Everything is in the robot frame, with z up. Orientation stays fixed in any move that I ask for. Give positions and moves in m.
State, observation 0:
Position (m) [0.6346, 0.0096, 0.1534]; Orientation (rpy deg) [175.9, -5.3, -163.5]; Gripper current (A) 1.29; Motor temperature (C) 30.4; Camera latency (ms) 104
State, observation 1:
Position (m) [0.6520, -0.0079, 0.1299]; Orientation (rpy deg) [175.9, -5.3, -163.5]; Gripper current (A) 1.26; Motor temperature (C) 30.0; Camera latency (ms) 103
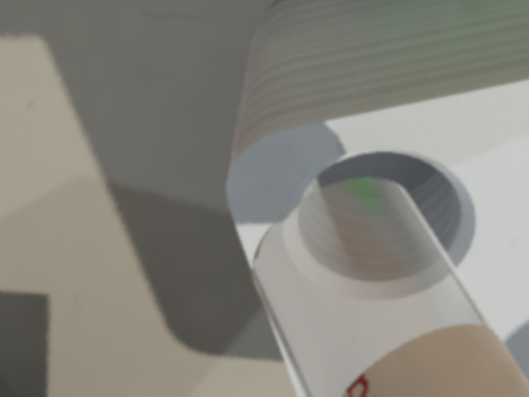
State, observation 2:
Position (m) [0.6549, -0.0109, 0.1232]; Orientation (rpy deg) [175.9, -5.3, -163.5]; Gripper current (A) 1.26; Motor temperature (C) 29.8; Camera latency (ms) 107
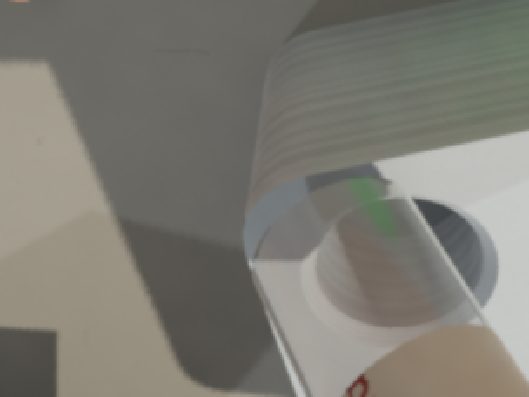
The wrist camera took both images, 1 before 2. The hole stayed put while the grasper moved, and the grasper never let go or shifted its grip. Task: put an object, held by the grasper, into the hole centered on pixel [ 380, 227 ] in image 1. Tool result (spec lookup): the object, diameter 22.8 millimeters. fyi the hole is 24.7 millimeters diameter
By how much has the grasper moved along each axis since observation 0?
[0.0203, -0.0205, -0.0302]
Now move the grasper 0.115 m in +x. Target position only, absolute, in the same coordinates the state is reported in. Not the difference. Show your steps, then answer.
Now at [0.6549, -0.0109, 0.1232]
Move by [0.1150, 0.0000, 0.0000]
x: 0.6549 + 0.1150 = 0.7699
y: -0.0109 + 0.0000 = -0.0109
z: 0.1232 + 0.0000 = 0.1232
Final answer: [0.7699, -0.0109, 0.1232]
